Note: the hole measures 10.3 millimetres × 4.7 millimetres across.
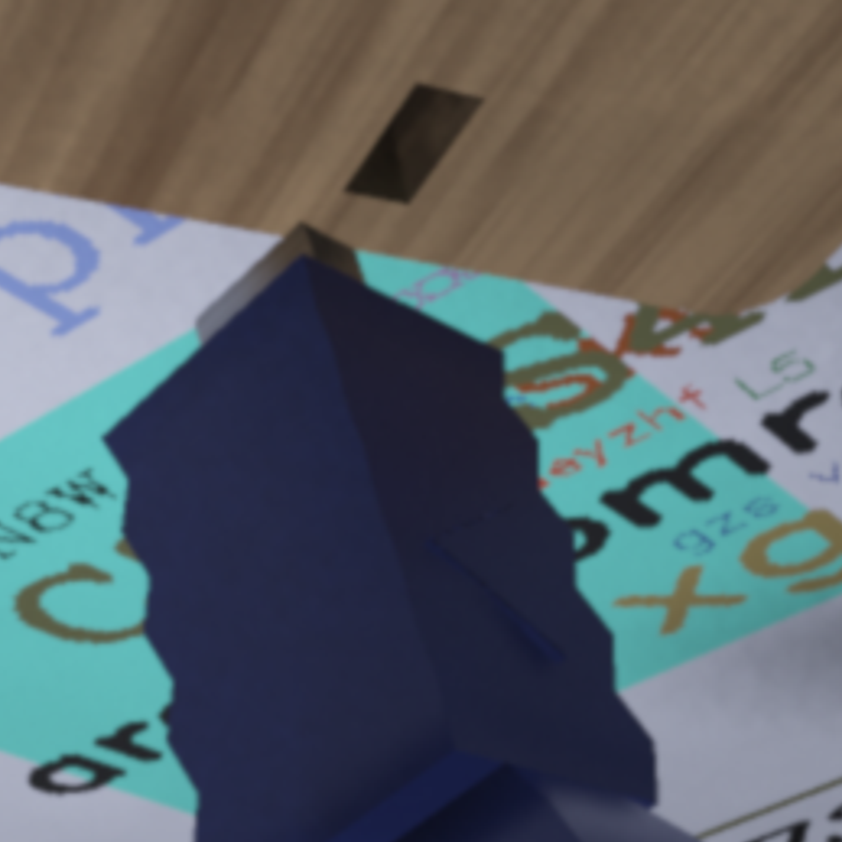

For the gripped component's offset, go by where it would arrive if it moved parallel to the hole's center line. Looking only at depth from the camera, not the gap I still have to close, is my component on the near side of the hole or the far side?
It's on the far side.
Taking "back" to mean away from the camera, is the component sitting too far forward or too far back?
too far back
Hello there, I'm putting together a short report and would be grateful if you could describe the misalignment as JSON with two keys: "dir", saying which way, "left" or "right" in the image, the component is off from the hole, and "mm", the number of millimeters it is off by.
{"dir": "left", "mm": 9.8}
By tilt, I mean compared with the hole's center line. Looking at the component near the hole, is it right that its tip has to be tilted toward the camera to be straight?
Yes
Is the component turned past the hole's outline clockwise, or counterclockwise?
clockwise
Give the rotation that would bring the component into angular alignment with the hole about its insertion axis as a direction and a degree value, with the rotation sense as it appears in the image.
anticlockwise 20 deg
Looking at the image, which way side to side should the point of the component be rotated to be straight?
Right
